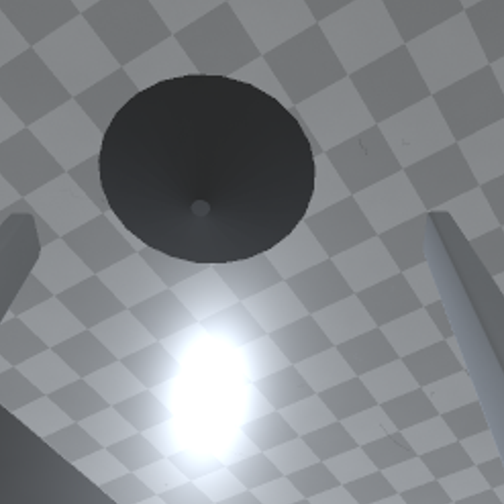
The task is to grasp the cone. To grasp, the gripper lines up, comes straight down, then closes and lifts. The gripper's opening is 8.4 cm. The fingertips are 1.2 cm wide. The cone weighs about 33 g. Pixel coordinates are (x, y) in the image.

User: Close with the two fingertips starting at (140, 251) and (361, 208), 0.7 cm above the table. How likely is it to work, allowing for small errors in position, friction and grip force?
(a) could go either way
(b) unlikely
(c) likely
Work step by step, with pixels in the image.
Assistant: Way in: clear.
The fingers overlap it by 0.7 cm from their tips.
They meet a corner or a slope.
That's too steep for friction to hold.
Answer: b
